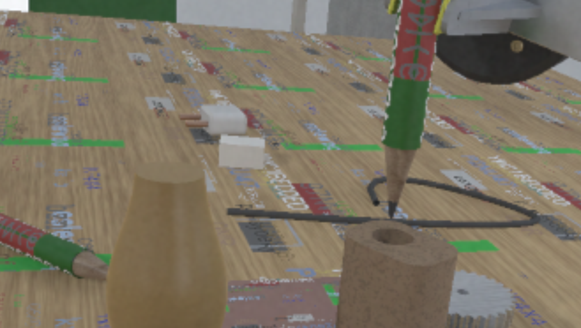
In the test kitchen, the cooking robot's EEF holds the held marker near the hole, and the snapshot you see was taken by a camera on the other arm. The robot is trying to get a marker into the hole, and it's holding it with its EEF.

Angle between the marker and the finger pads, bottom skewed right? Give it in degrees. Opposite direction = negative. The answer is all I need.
11

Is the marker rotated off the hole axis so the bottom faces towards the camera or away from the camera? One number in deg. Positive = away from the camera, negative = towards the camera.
1

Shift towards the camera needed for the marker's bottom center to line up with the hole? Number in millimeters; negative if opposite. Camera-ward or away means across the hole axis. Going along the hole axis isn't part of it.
0.6
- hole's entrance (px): (392, 236)
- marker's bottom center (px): (391, 217)
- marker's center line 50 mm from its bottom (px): (410, 78)
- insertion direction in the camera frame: [-0.13, 0.92, 0.37]
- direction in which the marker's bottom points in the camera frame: [-0.14, 0.91, 0.39]
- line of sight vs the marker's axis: 68°
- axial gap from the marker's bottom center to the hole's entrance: 6.9 mm
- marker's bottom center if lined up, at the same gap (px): (394, 218)
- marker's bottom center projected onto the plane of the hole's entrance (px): (388, 235)
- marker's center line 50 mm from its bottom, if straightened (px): (409, 77)
